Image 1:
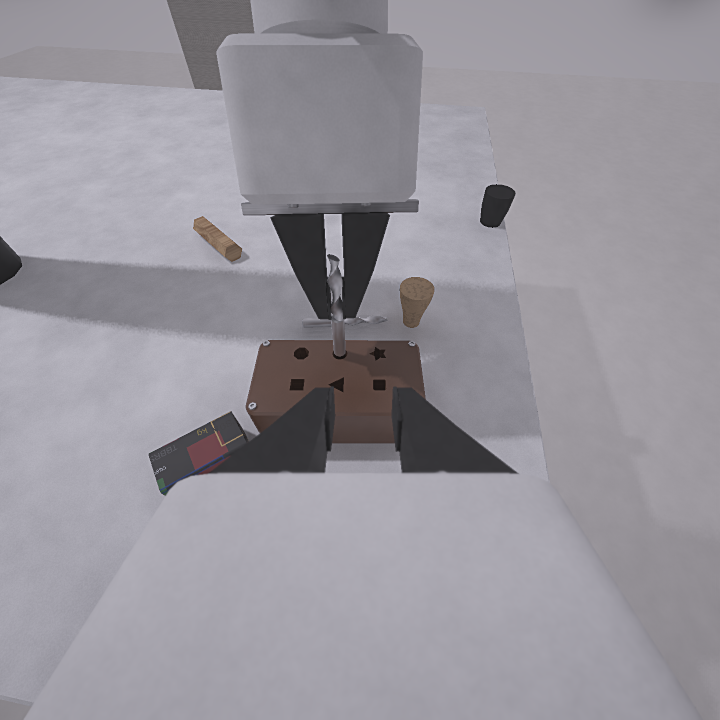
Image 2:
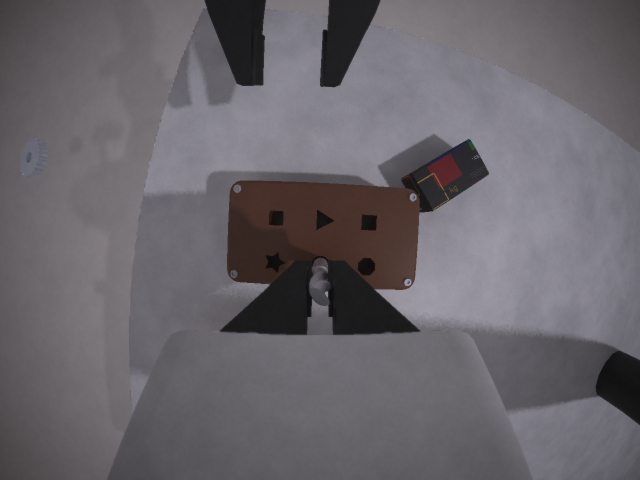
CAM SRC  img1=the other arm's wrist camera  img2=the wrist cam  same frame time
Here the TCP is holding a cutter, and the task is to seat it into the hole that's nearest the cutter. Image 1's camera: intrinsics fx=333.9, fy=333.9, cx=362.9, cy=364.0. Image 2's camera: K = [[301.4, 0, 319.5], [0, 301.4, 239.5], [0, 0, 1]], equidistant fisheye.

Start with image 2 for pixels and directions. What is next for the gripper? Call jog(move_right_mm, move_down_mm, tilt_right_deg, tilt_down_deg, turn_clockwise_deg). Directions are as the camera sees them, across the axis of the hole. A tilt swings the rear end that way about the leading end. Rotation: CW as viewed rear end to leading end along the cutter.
jog(0.0, 0.3, 0, 0, 0)

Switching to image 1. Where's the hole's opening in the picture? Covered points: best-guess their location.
(339, 353)

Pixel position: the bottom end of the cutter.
(339, 352)

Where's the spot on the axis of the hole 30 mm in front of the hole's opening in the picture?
(337, 325)

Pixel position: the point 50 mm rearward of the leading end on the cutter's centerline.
(336, 300)

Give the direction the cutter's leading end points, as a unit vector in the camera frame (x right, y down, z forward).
[-0.01, 0.59, 0.81]

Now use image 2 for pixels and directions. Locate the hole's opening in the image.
(320, 264)

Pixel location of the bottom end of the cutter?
(320, 264)

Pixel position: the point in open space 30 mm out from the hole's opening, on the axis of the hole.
(320, 272)

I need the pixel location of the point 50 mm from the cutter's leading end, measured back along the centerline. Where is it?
(320, 280)

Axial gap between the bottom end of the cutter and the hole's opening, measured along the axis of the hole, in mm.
1.7 mm

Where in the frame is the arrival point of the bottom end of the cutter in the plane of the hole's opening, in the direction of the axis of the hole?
(320, 264)

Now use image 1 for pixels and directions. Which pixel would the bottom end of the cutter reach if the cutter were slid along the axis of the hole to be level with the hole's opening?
(339, 353)
